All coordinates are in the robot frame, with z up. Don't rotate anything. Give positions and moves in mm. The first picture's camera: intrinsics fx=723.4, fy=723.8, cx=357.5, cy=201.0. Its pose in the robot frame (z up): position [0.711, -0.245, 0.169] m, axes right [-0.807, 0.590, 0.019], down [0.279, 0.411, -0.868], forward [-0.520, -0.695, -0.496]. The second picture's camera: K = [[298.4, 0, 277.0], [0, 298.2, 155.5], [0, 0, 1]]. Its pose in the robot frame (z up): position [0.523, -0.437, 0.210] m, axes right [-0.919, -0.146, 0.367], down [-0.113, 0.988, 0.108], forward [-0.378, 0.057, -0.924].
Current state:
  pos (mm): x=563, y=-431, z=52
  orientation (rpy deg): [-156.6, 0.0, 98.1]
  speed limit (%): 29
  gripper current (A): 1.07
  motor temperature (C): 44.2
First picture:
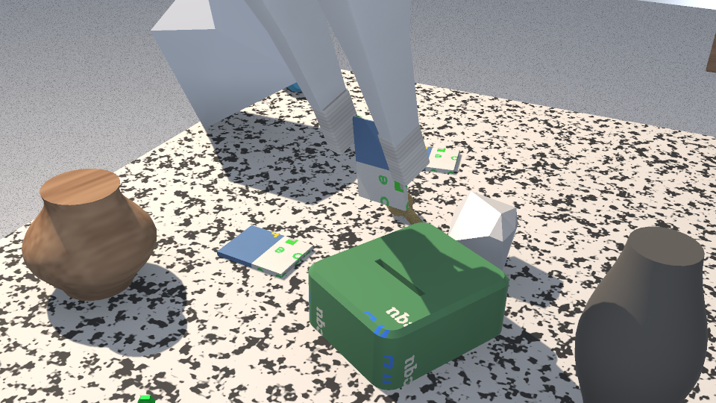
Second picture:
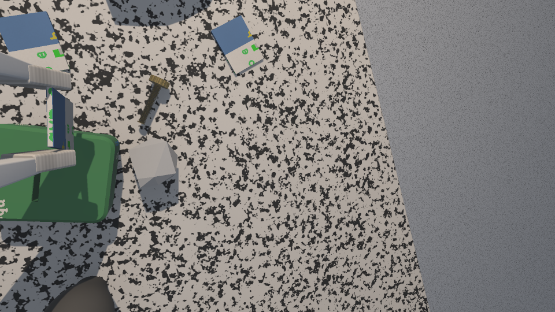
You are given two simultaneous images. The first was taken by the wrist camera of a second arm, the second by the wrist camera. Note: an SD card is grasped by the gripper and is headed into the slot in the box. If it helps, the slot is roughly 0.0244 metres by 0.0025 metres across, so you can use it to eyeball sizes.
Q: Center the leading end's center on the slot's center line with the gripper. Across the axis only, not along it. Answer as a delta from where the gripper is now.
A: x=15, y=29, z=0

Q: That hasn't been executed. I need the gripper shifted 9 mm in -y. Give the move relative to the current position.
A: x=0, y=-9, z=0
